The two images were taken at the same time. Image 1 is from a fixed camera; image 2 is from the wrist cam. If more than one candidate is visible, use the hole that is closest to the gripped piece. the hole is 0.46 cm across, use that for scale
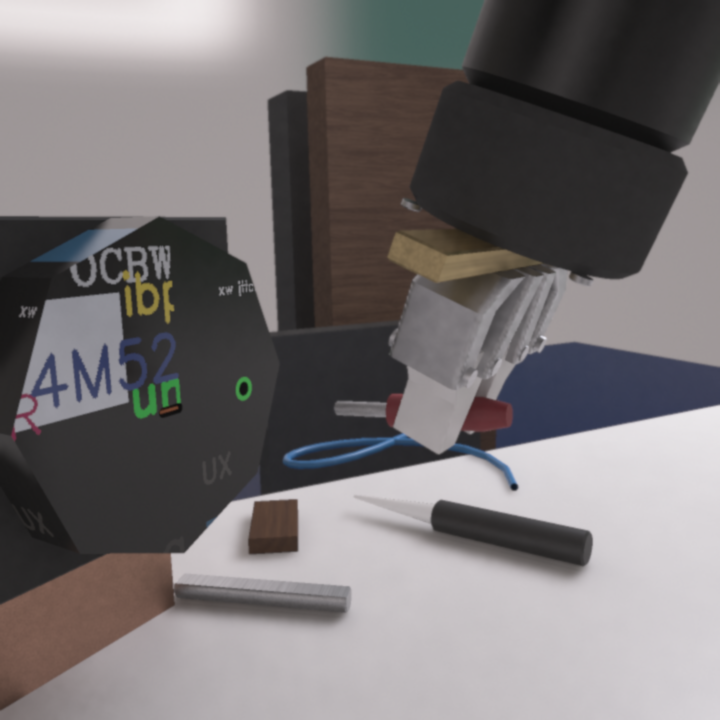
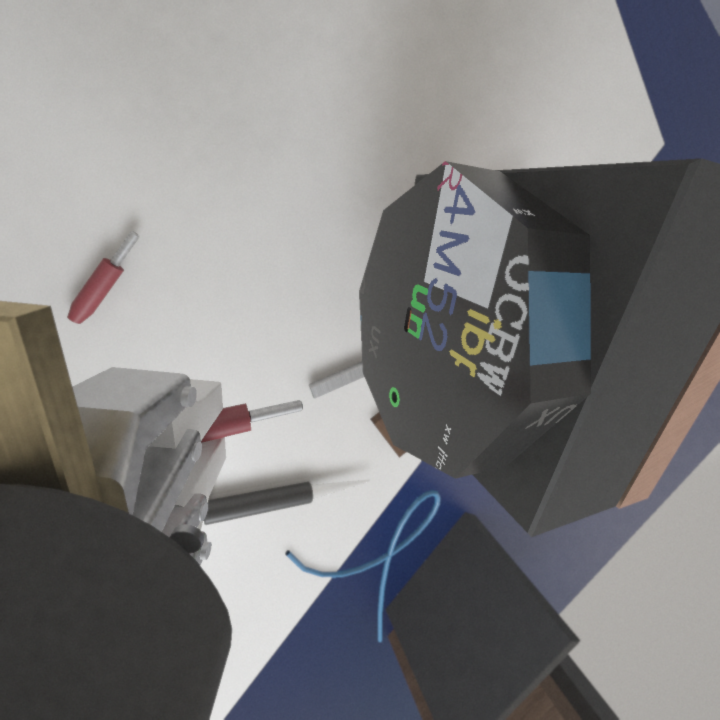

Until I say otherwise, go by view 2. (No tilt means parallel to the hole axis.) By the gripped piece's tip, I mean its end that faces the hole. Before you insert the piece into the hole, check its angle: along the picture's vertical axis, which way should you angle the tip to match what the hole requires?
Down

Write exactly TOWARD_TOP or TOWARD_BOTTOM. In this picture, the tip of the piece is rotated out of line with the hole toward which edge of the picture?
TOWARD_TOP

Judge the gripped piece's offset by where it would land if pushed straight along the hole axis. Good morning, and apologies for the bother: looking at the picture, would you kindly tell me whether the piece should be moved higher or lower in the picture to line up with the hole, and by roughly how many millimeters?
Lower, by 1.3 mm

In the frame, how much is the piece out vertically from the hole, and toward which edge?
1.3 mm, toward the top edge

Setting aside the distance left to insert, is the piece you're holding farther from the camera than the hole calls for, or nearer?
Farther

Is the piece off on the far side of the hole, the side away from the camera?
Yes

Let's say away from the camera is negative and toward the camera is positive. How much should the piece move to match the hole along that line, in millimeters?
+1.9 mm
